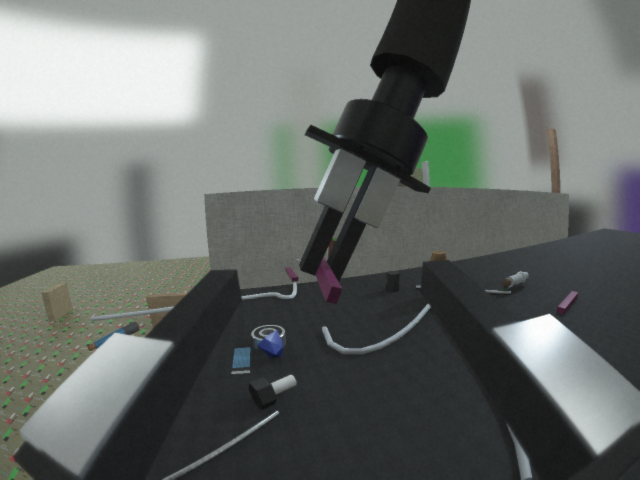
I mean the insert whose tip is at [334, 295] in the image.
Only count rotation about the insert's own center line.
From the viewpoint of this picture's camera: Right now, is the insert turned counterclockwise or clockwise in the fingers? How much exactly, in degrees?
6° counterclockwise
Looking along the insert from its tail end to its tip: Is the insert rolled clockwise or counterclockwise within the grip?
Clockwise
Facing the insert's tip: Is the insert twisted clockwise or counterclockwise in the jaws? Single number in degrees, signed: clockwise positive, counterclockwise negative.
-6
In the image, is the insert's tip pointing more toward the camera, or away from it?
Toward
